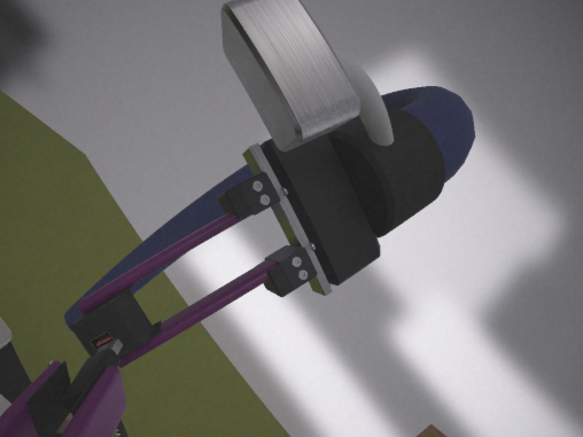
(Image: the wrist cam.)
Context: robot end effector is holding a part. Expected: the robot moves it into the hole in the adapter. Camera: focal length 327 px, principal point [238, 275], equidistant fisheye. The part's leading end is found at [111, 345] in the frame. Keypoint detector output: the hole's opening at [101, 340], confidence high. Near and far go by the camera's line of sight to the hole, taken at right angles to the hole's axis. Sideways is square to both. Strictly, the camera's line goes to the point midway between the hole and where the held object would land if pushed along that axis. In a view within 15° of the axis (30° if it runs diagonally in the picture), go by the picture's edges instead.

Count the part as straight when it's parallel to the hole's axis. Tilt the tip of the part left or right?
Right
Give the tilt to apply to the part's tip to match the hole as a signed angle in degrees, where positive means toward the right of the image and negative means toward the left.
+4°
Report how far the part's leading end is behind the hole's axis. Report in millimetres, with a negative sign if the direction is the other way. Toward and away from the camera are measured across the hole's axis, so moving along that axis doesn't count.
-5
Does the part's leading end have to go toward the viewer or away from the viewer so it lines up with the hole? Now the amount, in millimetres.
5 mm away
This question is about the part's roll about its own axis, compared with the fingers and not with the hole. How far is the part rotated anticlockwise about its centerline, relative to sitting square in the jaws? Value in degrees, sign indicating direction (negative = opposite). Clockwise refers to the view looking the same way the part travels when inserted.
29
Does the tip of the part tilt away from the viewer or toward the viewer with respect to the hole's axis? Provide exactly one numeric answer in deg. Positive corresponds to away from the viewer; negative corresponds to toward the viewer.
-5
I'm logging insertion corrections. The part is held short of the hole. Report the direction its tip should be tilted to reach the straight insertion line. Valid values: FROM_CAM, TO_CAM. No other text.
FROM_CAM
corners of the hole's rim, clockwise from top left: [90, 341], [108, 331], [113, 340], [95, 349]
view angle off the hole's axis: 34°
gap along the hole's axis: 6 mm
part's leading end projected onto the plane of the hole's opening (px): [115, 341]
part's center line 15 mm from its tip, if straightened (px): [101, 360]
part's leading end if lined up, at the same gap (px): [98, 345]
